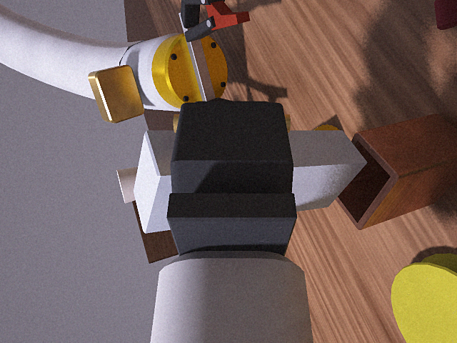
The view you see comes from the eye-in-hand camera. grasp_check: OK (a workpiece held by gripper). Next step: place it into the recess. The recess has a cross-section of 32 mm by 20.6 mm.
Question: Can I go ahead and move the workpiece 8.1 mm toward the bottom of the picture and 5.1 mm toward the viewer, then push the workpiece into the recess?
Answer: Not yet. Swing the workpiece's tail end 8 degrees toward the bottom of the picture and 10 degrees away from the viewer, pivoting on its tip. Twist it 3 degrees anticlockwise, as seen from its tail end. Then make that move, and slide it straight in.
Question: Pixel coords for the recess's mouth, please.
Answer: (357, 183)
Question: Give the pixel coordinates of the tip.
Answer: (336, 170)
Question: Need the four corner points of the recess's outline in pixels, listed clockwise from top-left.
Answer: (357, 140), (390, 176), (357, 223), (331, 188)
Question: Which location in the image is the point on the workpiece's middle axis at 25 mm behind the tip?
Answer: (291, 173)
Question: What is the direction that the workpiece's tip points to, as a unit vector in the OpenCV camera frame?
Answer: [0.88, -0.07, 0.47]
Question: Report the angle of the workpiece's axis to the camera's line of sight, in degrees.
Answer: 45
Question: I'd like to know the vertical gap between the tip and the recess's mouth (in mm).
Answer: 4.5
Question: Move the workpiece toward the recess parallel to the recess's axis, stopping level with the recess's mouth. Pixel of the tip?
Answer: (344, 167)
